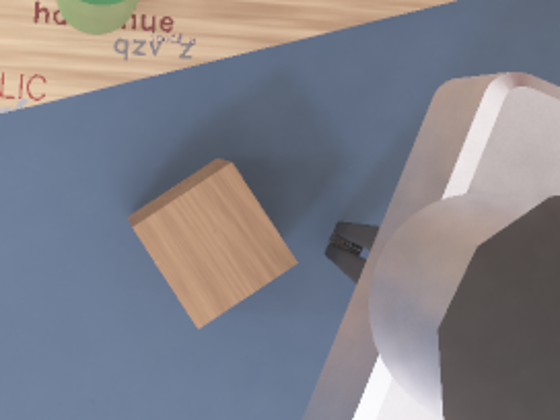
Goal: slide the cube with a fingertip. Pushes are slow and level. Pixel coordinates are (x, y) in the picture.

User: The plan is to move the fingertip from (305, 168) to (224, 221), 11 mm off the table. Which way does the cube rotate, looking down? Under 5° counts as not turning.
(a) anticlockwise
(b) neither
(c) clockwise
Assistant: b
